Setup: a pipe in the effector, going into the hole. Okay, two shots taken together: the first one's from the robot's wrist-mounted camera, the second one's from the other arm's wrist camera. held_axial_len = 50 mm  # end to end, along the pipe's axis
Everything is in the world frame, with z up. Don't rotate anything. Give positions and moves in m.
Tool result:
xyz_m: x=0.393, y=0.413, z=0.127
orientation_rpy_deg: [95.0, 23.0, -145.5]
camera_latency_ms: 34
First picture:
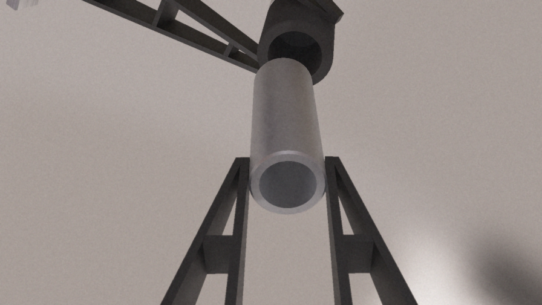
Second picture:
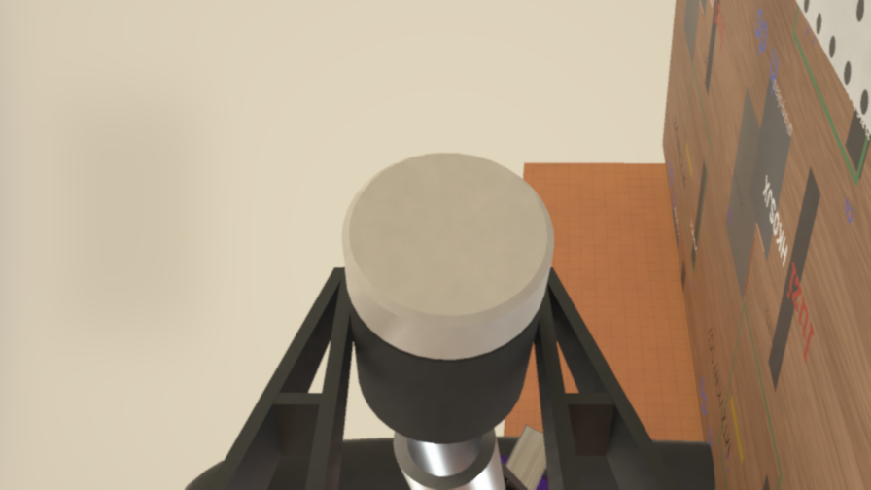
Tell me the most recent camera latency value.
34 ms

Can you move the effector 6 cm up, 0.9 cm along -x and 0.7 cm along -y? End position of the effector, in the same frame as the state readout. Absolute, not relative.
x=0.384, y=0.406, z=0.187
